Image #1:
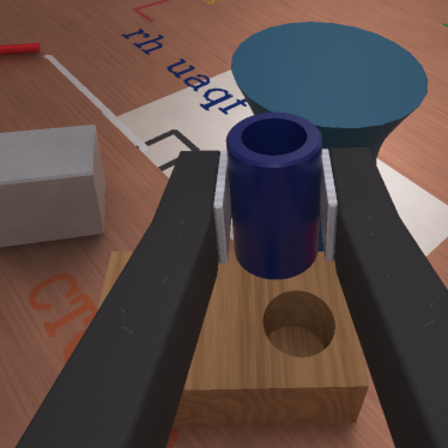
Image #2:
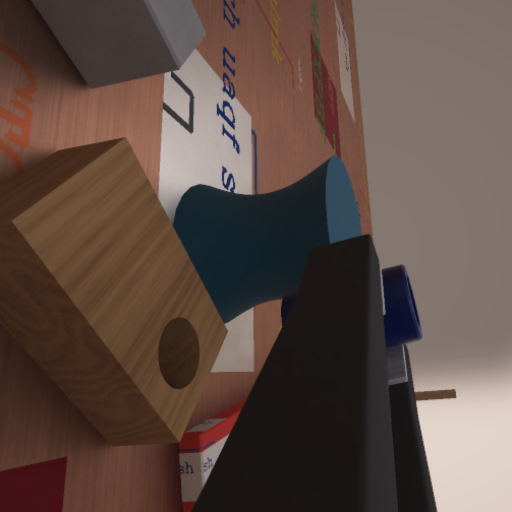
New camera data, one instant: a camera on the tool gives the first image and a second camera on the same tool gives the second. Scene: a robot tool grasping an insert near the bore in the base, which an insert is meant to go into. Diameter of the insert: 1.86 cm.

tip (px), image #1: (276, 246)
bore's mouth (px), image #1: (299, 322)
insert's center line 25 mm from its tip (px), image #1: (274, 155)
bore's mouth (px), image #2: (180, 352)
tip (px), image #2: (295, 328)
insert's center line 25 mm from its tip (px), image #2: (394, 306)
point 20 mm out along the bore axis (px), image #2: (246, 346)
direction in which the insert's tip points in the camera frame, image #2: [-0.96, 0.24, 0.14]
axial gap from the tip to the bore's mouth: 38 mm
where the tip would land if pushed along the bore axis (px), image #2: (158, 342)
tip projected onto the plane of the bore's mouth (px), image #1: (266, 339)

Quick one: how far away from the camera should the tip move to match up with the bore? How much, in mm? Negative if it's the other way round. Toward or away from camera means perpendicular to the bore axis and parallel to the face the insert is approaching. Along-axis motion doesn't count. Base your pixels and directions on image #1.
+6

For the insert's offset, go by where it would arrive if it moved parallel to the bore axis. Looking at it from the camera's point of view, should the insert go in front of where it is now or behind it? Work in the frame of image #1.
behind

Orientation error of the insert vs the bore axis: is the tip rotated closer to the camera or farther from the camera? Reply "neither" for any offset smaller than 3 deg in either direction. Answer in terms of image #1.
closer

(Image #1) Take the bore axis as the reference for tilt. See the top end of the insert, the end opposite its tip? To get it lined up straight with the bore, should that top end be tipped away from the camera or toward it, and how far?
Toward the camera, 5 degrees.
